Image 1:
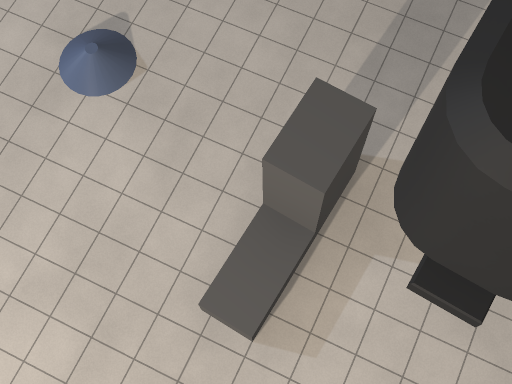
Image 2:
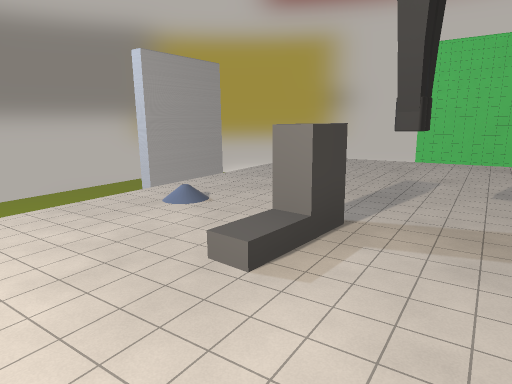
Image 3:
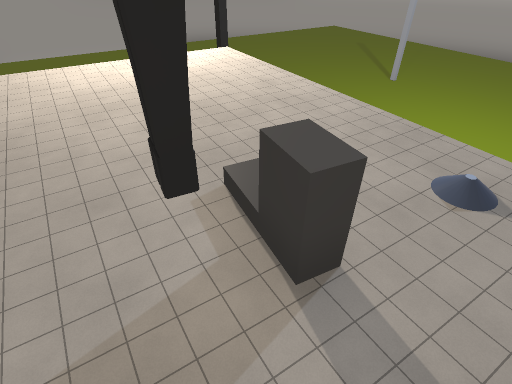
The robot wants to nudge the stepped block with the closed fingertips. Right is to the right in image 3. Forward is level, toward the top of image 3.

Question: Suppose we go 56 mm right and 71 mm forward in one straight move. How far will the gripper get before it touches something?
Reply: About 47 mm
